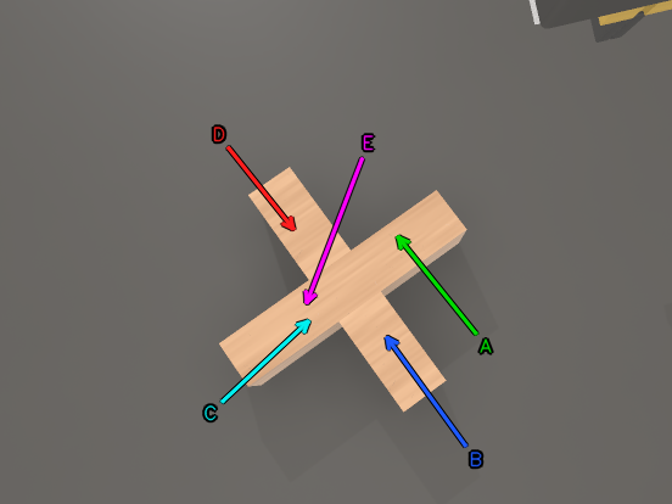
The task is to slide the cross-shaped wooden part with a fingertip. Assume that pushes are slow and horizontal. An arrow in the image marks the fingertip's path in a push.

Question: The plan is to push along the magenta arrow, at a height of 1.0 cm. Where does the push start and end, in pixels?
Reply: From (362, 158) to (306, 302)

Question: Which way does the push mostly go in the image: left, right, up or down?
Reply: down

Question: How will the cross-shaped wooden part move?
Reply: It slides, and turns counterclockwise by about 35° (seen from above).
